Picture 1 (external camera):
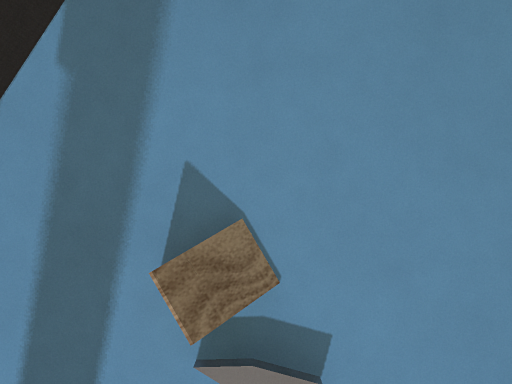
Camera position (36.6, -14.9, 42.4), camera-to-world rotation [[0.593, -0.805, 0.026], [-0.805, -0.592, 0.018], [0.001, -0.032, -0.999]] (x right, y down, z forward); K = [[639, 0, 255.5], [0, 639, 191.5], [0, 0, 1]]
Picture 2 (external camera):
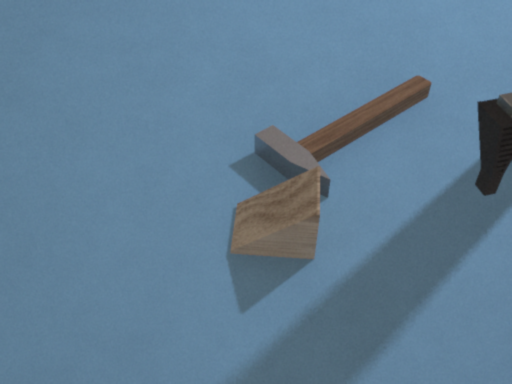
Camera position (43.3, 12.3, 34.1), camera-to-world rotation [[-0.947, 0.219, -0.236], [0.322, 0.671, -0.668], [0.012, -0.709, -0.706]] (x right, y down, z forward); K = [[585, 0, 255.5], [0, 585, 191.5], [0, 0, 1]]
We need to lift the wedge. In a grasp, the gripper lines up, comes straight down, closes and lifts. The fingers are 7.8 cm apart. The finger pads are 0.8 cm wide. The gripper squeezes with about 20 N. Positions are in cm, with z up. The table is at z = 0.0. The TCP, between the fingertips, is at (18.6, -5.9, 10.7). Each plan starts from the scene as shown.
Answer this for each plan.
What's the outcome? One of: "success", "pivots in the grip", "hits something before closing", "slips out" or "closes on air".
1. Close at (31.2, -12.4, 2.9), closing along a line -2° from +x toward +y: slips out
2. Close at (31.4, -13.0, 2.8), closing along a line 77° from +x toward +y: hits something before closing
